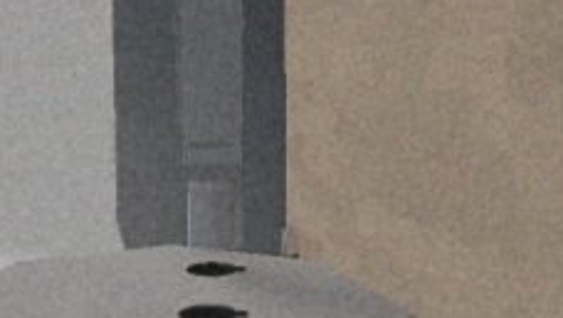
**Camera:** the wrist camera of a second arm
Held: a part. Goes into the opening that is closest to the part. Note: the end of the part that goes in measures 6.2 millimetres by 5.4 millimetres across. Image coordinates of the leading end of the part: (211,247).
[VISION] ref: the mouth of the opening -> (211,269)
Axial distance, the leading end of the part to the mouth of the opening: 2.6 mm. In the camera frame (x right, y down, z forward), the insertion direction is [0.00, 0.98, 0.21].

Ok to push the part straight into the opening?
Yes. It's lined up and straight, so push it straight in.
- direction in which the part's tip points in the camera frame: [0.00, 0.98, 0.21]
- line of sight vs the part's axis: 75 degrees
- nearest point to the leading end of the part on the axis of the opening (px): (211,247)
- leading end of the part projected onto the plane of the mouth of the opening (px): (211,269)
